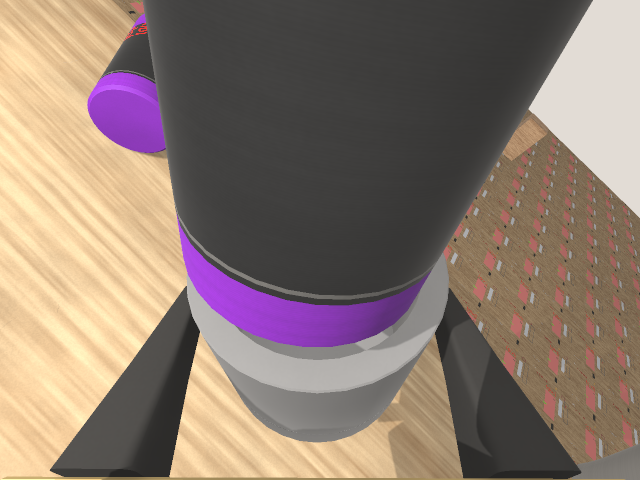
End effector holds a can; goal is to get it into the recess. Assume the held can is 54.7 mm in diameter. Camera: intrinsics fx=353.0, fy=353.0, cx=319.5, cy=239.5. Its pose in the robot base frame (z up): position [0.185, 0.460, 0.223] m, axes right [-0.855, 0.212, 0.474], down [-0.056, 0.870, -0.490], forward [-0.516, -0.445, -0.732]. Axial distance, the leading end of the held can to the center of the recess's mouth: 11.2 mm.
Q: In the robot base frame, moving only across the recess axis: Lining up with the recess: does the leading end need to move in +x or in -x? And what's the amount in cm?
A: -x, 0.37 cm
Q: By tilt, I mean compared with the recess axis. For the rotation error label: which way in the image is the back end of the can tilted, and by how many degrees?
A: Right, 9°
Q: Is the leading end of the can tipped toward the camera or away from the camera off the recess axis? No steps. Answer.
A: Toward
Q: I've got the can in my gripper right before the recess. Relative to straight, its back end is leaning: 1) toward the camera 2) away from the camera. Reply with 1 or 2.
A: 2
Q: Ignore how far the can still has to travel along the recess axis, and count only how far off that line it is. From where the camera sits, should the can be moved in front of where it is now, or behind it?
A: behind
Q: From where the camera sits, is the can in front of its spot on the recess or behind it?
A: in front
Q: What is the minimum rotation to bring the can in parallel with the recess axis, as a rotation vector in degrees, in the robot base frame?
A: [-3, 10, 4]
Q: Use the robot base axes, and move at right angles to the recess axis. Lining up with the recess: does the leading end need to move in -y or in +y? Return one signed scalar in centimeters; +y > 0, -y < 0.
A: -0.37
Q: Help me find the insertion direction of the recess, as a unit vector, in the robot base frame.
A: [-0.43, 0.19, -0.88]
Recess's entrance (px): (318, 257)
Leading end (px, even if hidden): (306, 245)
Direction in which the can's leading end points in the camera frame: [-0.16, 0.70, 0.69]
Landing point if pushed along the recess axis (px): (307, 271)
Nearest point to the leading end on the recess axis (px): (318, 231)
